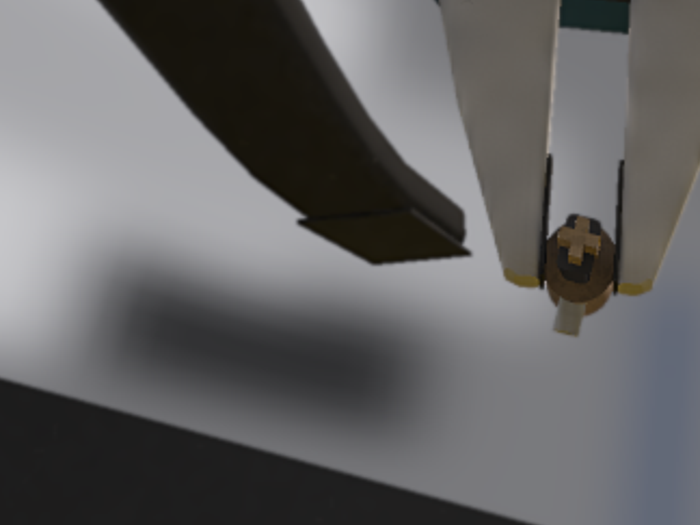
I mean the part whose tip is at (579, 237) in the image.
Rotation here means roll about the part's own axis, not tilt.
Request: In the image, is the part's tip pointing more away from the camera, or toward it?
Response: toward
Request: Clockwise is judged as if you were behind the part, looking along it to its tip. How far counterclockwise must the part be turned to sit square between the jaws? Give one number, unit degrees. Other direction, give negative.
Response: -10
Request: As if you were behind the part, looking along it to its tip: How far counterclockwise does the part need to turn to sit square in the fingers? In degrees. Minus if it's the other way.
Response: -10
